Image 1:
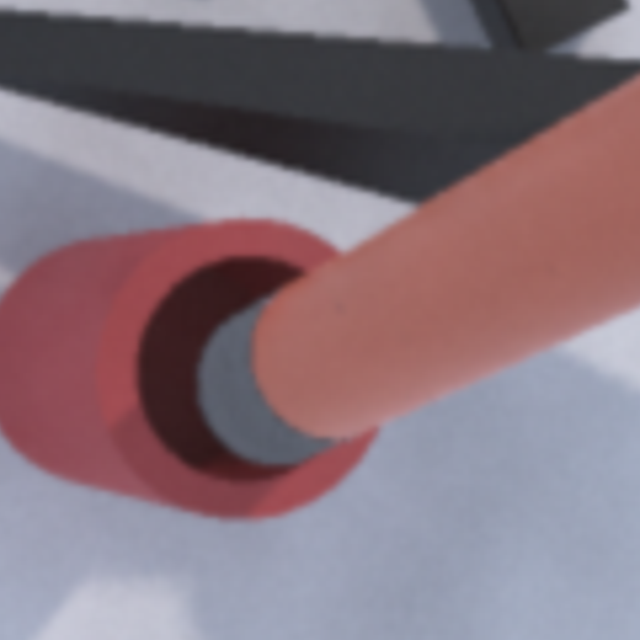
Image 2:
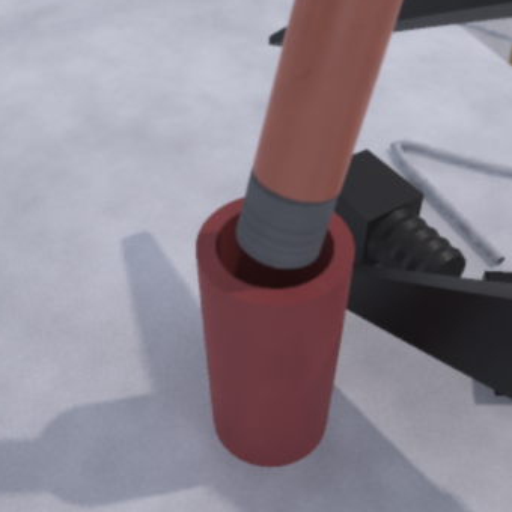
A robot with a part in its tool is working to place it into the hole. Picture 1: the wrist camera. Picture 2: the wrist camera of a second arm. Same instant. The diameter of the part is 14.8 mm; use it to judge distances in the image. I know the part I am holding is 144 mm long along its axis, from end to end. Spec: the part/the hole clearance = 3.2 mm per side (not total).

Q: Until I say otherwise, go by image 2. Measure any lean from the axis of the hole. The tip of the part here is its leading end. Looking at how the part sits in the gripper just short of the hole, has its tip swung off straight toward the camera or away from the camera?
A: Its tip has swung 7° toward the camera.
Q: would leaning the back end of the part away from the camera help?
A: no
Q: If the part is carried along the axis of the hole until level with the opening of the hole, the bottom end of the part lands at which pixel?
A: x=276, y=253
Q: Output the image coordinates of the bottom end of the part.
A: x=276, y=244
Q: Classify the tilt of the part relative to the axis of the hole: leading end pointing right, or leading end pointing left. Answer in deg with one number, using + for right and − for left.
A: -12
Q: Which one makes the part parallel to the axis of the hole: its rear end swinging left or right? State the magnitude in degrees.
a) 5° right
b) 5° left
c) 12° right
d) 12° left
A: d
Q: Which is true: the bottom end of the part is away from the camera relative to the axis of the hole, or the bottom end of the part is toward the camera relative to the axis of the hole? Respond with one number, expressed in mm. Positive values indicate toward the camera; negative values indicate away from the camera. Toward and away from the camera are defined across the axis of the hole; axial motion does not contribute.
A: 2.3
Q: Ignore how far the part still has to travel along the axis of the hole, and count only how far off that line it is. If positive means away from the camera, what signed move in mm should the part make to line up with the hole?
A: +2.3 mm
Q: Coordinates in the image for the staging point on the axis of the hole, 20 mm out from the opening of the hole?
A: x=277, y=154
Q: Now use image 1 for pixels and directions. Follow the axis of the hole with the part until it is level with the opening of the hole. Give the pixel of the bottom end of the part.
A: x=263, y=387
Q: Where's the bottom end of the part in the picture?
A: x=270, y=387
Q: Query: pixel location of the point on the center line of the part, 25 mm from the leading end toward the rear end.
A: x=378, y=331
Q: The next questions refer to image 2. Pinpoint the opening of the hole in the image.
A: x=275, y=244
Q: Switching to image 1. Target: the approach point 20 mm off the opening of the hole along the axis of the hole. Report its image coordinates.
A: x=308, y=371
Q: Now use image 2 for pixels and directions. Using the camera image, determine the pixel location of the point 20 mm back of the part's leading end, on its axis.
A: x=306, y=145
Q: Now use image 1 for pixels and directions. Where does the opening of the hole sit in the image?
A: x=248, y=368
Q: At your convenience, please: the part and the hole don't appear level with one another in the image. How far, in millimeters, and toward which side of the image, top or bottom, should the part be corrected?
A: Toward the top, 1.7 mm
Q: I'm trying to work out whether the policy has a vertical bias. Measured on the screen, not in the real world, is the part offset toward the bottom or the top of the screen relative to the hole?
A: Bottom
